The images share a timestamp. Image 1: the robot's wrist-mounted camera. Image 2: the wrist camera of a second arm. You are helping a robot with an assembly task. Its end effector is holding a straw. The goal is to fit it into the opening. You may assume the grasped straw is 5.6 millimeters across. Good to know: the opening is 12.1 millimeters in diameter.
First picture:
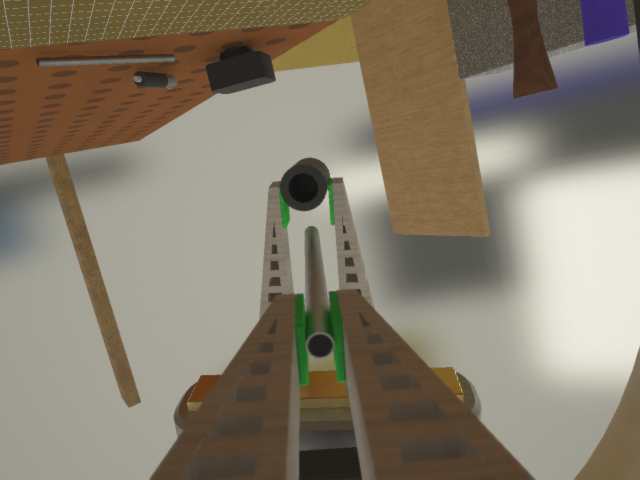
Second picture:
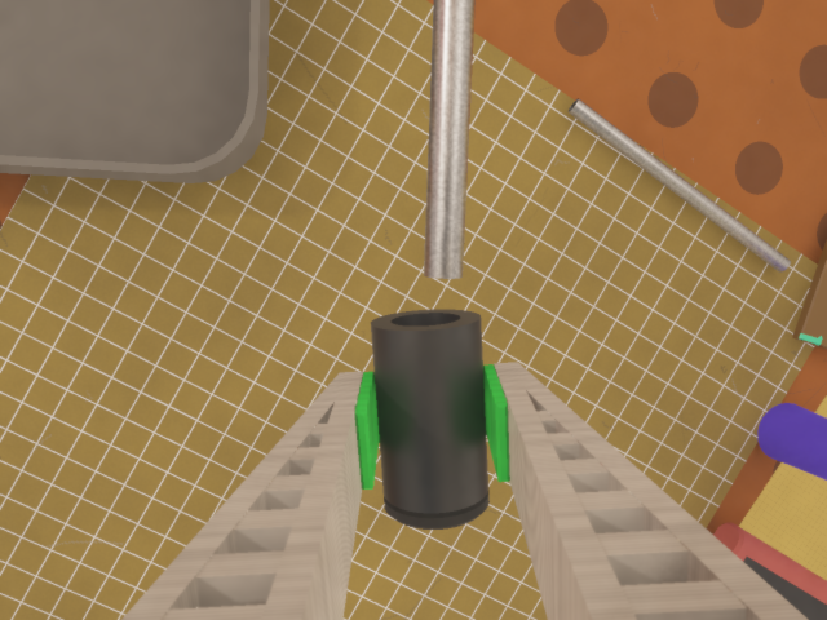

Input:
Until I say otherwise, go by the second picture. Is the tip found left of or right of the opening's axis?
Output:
right

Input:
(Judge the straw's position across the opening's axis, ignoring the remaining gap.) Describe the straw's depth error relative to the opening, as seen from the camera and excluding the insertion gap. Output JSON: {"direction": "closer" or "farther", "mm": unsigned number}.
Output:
{"direction": "closer", "mm": 17}

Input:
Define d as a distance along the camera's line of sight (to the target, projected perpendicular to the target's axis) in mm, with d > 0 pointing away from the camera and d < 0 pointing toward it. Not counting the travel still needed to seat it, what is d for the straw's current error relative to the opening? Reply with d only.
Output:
-17

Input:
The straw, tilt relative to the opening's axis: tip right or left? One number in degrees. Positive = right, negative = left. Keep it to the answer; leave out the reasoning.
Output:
-5

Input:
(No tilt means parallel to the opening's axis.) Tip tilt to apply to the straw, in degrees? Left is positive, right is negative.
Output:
-5°

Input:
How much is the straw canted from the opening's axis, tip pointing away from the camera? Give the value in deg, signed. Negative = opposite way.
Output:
0
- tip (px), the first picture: [311, 232]
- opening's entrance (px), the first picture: [303, 188]
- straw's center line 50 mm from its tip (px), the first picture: [314, 269]
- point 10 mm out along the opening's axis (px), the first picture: [300, 191]
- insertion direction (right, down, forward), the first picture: [0.06, -0.24, 0.97]
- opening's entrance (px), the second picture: [425, 319]
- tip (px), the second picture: [443, 276]
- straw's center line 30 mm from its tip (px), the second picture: [452, 57]
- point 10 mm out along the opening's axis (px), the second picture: [422, 261]
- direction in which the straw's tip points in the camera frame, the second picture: [-0.03, 0.99, 0.17]
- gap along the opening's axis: 9 mm
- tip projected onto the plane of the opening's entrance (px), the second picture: [446, 338]
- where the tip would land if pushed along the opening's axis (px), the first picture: [313, 227]
